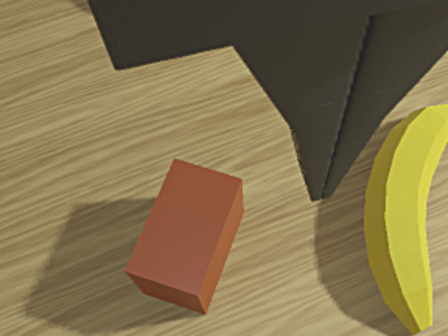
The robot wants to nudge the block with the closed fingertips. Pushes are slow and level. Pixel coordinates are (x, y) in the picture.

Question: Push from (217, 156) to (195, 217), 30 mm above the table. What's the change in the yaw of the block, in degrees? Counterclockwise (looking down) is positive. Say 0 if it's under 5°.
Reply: 0
